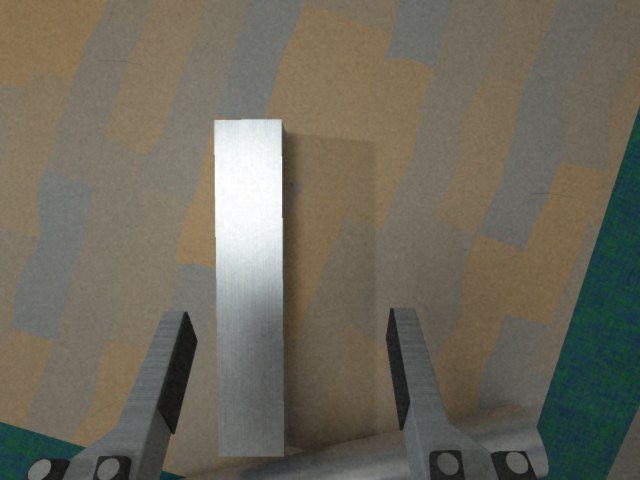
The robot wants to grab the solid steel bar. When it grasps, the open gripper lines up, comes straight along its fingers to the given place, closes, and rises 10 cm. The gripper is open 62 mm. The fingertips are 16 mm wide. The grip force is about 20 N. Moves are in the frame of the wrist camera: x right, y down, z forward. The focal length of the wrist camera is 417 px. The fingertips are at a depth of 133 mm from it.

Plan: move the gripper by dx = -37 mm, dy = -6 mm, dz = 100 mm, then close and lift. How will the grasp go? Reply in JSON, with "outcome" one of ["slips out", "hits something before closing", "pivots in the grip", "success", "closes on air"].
{"outcome": "success"}

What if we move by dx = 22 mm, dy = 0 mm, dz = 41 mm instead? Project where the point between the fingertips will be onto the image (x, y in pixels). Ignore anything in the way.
(350, 305)
